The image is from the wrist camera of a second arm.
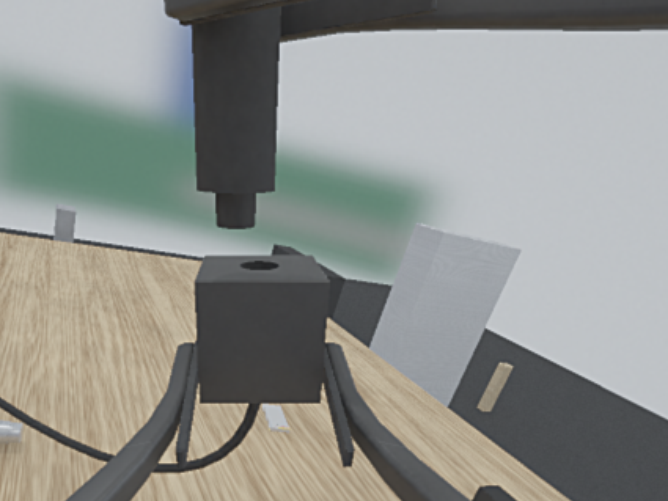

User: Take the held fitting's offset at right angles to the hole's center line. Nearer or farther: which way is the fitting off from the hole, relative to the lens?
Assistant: Nearer

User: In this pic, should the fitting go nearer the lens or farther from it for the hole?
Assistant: Farther

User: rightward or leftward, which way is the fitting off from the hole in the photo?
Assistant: leftward

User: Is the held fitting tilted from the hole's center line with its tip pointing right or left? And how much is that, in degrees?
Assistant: left, 1°

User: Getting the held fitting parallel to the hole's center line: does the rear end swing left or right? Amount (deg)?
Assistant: left, 1°

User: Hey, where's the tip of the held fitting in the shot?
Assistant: (235, 226)

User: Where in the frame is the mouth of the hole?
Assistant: (259, 265)

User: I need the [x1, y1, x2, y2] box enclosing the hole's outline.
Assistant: [240, 261, 279, 270]

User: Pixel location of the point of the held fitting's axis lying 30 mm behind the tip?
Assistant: (235, 43)

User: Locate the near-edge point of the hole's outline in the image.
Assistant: (260, 270)

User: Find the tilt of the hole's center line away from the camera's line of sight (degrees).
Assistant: 76°

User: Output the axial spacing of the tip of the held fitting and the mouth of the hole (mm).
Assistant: 10 mm

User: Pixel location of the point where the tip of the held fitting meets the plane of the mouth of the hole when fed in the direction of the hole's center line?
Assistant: (236, 275)

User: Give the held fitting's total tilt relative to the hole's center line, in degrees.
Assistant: 1°
